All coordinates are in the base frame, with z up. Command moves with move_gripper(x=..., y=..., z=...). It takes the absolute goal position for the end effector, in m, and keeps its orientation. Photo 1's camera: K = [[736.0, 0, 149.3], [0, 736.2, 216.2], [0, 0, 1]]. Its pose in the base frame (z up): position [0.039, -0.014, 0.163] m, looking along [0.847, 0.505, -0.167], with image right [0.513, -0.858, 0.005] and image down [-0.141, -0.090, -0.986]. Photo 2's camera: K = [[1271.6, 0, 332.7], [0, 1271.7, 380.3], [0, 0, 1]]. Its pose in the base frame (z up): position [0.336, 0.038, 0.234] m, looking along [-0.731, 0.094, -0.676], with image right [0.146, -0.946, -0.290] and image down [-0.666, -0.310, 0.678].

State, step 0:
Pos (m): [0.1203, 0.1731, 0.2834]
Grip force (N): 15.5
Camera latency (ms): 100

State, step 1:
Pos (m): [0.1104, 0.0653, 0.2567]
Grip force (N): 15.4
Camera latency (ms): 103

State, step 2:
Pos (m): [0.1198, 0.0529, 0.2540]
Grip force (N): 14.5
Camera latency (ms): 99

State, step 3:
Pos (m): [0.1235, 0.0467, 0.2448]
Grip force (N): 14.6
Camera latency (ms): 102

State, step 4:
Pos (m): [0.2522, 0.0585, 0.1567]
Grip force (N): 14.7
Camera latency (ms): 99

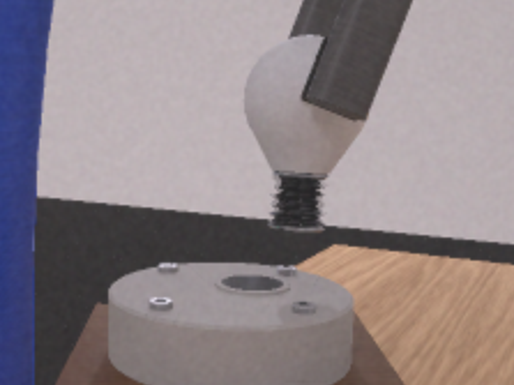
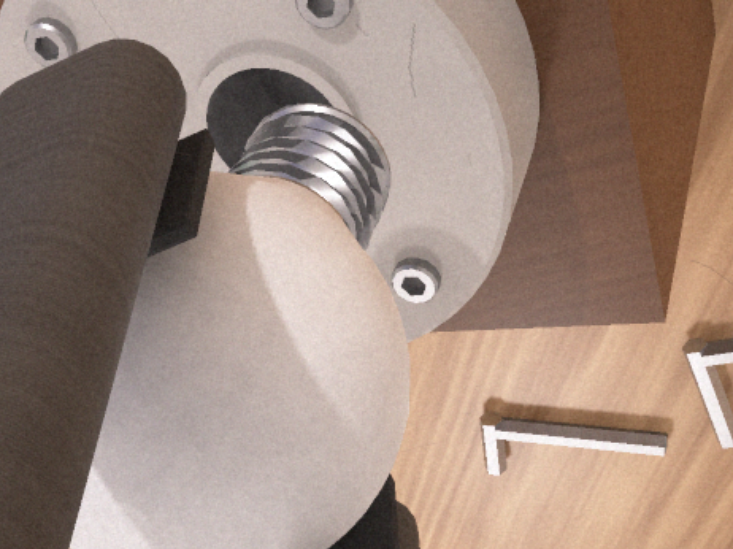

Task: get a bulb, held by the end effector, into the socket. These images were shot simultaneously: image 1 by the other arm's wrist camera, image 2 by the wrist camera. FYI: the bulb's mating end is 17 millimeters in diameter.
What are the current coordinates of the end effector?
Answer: [0.2522, 0.0585, 0.1567]
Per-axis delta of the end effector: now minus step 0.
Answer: [0.1319, -0.1146, -0.1267]
